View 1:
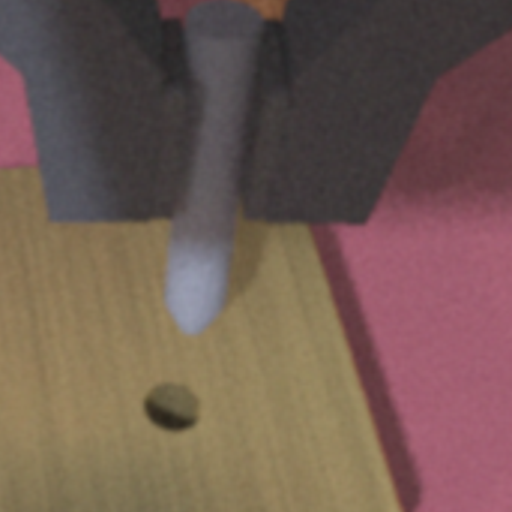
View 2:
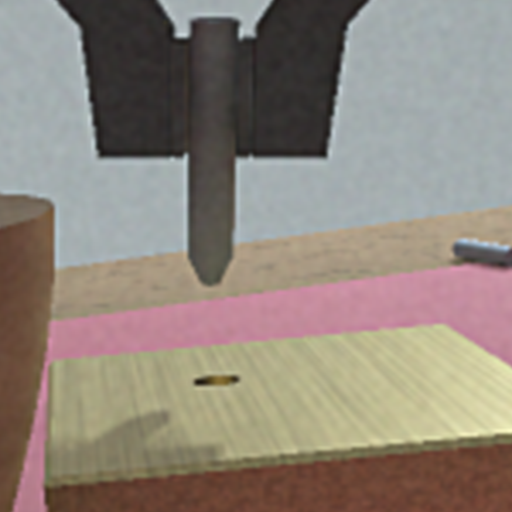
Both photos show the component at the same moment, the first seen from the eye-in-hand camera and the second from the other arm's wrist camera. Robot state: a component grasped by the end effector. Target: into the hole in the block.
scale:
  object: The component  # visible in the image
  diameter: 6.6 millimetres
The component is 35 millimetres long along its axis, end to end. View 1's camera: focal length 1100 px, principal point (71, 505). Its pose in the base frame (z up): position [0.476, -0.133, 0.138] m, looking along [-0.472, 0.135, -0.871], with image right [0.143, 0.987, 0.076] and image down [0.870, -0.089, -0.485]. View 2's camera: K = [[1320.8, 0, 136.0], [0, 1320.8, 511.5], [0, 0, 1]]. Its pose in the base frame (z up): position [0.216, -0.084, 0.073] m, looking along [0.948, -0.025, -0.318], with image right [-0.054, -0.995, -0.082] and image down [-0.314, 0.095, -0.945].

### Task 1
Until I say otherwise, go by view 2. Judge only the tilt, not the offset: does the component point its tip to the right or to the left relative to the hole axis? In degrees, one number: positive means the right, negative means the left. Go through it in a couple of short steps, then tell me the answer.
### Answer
Tip at (210, 283)
30 mm back along its center line: (213, 62)
If it were straight, that would be at (195, 60)
The difference has a component of 17.7 px to the right
At about 7.53 px/mm, that's 17.7 / 7.53 = 2.4 mm
Its back end leans asin(2.4 / 30) = 5° that way, so its tip points to the left
So: -5
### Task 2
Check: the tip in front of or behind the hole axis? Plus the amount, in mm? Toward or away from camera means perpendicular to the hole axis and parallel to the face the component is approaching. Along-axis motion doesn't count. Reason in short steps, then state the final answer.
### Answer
View 2: tip at (210, 283), hole at (216, 380)
View 1: tip at (192, 325), hole at (172, 407)
Let g be the gap along the axis, d the offset away from view 2's camera, and s the offset to the right in view 2
s ≈ 0.0 mm
In view 2 it looks 13.8 mm out along the axis: 0.97 g + 0.23 d = 13.8
In view 1 it looks 9.1 mm out along the axis: 0.58 g - 0.77 d - 0.25 s = 9.1
Solving: g = 14.4 mm, d = -0.9 mm
So: 0.9 mm in front
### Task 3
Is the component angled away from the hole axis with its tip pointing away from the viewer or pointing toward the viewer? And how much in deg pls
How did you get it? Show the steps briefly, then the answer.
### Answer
If it were straight, the component would be seen about 81° from end-on
It's seen about 73° from end-on
Its back end leans 81 - 73 = 8° toward the viewer, so its tip points away from the viewer
So: 8 degrees away
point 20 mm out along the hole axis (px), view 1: (202, 299)
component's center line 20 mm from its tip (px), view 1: (208, 171)
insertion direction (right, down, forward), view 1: [-0.08, 0.49, 0.87]
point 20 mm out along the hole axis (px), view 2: (207, 242)
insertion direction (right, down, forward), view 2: [0.08, 0.94, 0.32]
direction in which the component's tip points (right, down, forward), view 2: [0.01, 0.89, 0.45]
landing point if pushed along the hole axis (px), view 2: (216, 382)
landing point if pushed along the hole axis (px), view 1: (172, 400)
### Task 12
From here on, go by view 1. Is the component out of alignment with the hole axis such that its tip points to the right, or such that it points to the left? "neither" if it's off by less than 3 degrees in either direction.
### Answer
right
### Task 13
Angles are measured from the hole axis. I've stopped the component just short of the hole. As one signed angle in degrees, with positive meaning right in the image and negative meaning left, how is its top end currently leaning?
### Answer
-7°
